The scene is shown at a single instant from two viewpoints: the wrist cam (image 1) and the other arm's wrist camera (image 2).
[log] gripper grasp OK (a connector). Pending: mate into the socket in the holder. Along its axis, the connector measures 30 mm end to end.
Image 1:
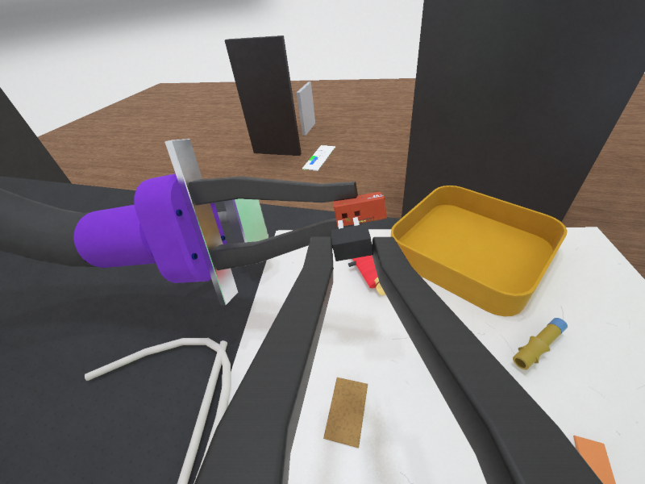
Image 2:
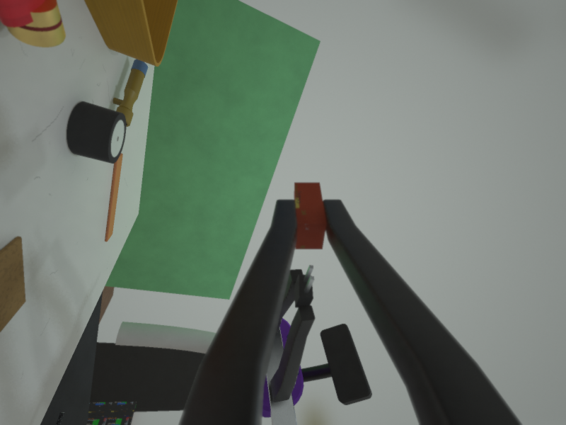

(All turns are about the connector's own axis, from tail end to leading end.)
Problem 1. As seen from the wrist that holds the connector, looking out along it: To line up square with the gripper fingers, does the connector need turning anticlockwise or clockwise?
Clockwise

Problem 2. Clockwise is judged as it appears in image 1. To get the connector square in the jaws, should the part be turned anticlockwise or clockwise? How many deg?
Clockwise, 11.8 degrees

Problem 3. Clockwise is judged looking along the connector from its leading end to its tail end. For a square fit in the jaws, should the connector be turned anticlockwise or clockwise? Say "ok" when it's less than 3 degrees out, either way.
Anticlockwise

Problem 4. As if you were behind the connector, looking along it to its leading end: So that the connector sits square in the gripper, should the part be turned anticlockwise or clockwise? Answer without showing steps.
Clockwise
